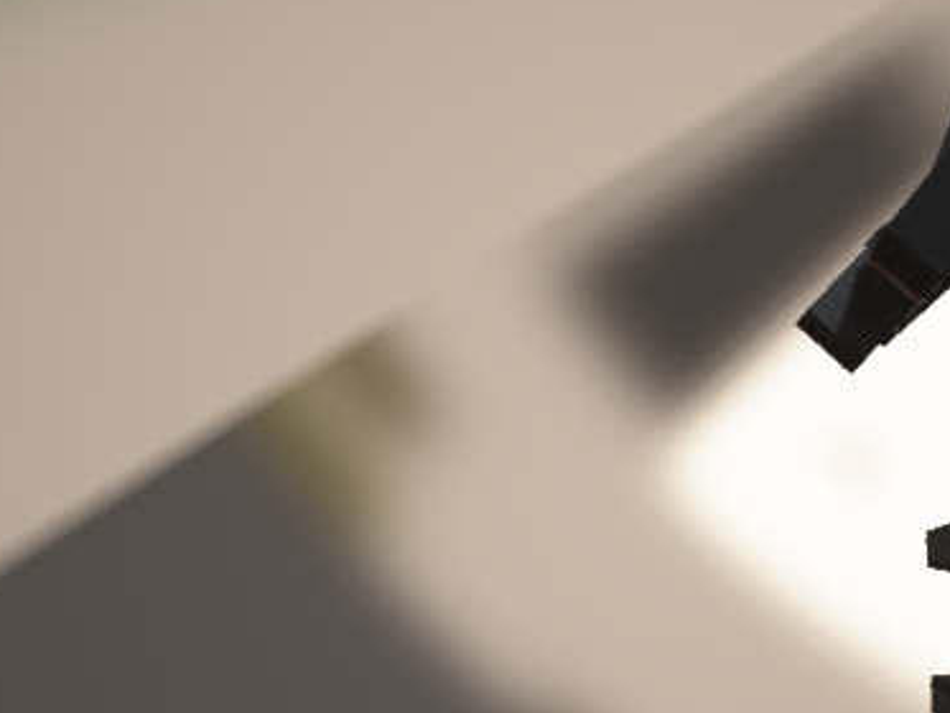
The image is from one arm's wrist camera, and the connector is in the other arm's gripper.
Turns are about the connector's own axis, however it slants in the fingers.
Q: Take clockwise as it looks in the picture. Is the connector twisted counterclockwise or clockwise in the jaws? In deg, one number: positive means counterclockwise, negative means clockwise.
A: -5
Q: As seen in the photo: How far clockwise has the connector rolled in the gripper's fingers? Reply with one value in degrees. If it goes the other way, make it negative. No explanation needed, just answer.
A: 5
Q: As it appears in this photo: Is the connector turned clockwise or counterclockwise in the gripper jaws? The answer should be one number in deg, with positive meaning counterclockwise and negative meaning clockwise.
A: -5
